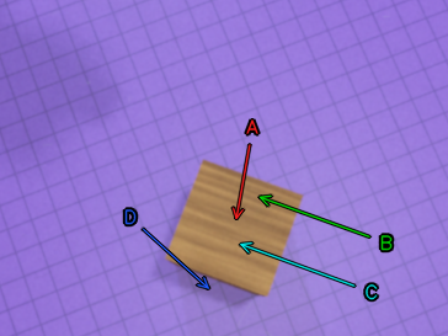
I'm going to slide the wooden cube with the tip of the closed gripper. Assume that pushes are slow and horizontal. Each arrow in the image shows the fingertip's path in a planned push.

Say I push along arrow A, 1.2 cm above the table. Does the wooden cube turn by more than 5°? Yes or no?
No
